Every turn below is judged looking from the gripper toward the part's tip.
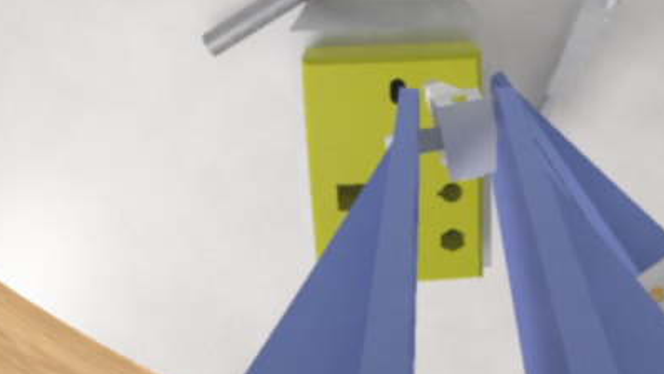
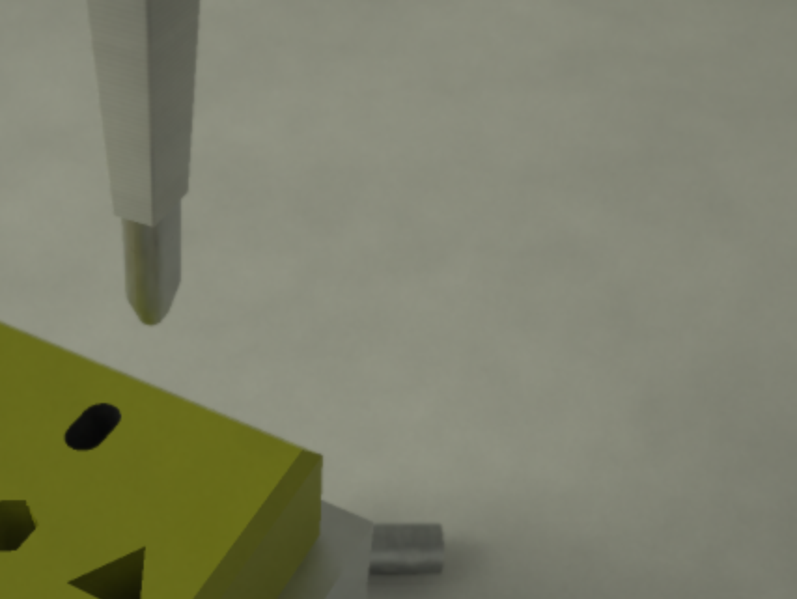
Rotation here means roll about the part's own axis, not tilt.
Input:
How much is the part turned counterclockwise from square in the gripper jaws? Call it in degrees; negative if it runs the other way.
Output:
10

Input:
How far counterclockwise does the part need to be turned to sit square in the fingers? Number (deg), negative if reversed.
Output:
-10
